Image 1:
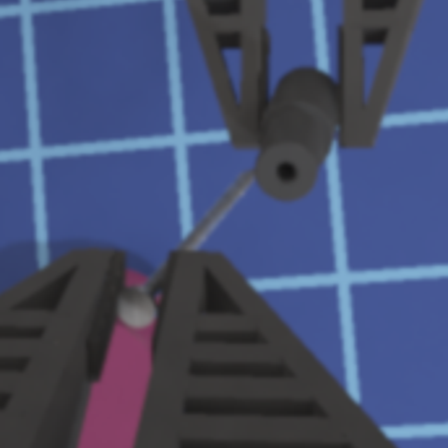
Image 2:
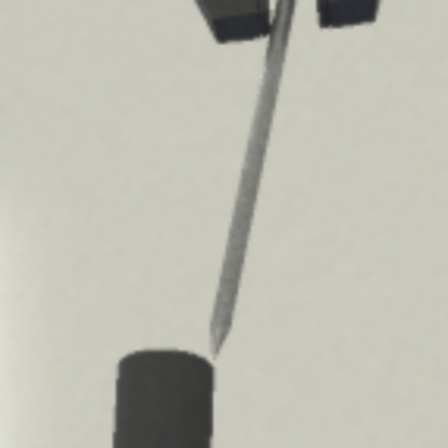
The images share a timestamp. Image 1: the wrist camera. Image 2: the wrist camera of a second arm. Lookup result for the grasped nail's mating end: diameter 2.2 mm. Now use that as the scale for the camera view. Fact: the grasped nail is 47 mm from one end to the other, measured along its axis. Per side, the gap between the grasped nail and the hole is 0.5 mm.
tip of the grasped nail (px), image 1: (253, 170)
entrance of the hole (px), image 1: (285, 172)
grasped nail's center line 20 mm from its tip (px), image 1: (212, 218)
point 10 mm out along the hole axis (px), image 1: (278, 196)
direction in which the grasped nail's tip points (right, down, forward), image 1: [0.30, -0.28, 0.91]
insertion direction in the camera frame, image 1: [0.15, -0.29, 0.95]
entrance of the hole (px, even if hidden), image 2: (166, 364)
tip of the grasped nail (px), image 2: (213, 357)
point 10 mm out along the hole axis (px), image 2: (170, 274)
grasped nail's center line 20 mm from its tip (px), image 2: (249, 183)
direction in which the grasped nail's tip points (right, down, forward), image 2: [-0.18, 0.95, -0.27]
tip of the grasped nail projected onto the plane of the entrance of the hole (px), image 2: (213, 362)
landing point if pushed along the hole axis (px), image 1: (253, 168)

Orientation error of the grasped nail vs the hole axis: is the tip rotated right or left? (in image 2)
left

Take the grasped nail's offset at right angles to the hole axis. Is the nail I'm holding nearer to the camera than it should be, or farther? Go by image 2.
It's nearer than it should be.

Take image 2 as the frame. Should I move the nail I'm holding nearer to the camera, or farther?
I should move it farther.

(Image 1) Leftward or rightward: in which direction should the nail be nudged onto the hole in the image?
Rightward
